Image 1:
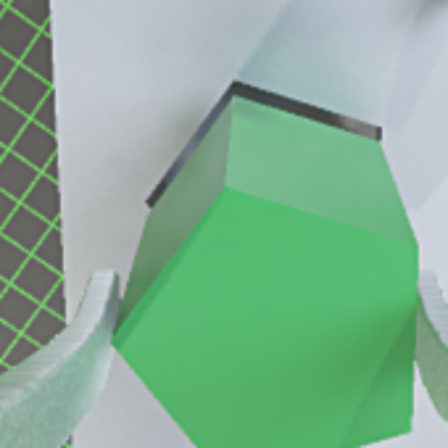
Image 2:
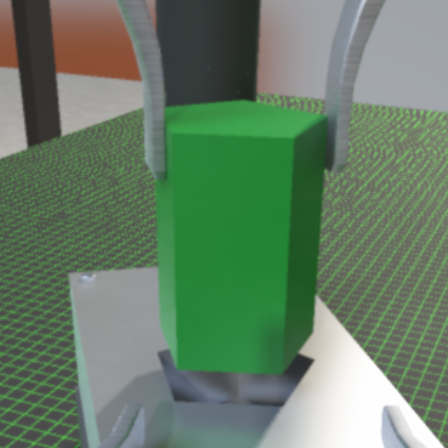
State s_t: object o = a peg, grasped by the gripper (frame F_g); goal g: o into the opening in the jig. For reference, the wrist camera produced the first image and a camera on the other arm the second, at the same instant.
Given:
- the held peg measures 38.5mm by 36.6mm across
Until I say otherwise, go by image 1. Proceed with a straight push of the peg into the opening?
Yes. It's lined up and straight, so guide it straight in.
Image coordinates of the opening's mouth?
(274, 201)
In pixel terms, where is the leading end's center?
(274, 215)
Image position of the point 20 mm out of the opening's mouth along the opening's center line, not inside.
(275, 239)
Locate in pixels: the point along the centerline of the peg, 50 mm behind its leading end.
(278, 334)
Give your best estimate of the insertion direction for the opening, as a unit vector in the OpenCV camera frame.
[0.00, -0.30, 0.95]
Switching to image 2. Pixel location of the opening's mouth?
(234, 368)
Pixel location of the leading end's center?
(234, 339)
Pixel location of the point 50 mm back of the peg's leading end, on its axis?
(238, 129)
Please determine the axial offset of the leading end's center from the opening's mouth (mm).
7.9 mm
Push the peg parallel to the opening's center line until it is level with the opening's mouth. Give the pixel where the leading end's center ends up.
(234, 368)
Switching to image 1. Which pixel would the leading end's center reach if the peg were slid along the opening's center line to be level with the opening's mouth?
(274, 201)
